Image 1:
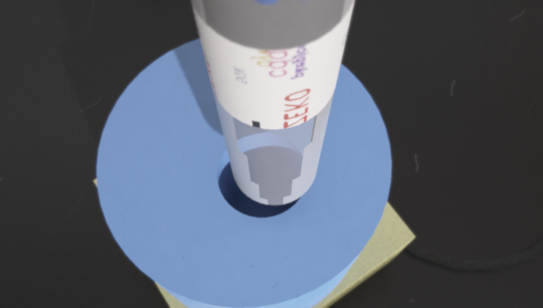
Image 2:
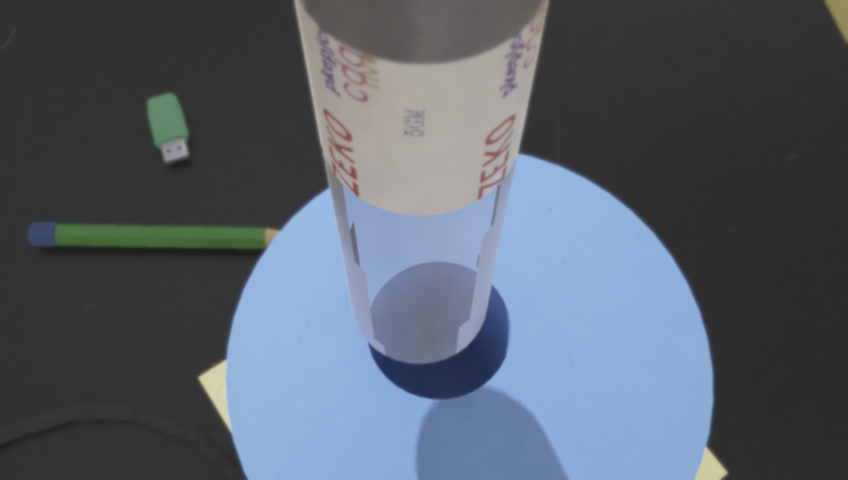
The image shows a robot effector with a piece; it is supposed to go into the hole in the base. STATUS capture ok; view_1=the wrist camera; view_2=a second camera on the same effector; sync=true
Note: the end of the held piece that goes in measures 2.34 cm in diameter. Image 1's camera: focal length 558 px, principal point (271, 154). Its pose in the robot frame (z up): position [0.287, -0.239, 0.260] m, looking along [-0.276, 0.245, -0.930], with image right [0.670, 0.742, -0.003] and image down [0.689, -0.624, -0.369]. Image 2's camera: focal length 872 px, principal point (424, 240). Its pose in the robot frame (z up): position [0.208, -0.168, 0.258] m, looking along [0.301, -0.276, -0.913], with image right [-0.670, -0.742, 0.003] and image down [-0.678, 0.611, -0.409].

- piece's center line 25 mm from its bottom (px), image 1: (274, 130)
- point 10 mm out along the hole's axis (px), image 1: (261, 161)
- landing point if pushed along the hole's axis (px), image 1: (274, 178)
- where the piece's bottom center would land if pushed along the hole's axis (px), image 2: (419, 321)

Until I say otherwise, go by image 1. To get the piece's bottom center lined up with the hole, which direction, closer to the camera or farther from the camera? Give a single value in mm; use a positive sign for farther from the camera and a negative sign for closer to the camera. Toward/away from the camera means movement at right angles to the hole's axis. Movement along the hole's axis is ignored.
1.4

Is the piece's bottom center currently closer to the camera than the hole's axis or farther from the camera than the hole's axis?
closer
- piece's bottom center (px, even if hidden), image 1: (274, 164)
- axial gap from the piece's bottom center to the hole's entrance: 11.3 mm

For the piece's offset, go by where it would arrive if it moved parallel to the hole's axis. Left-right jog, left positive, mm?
3.5 mm

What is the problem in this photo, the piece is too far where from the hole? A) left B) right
B
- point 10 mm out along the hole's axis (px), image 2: (439, 310)
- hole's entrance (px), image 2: (438, 328)
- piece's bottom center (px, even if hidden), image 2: (419, 300)
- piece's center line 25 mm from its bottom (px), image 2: (419, 236)
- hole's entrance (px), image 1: (262, 173)
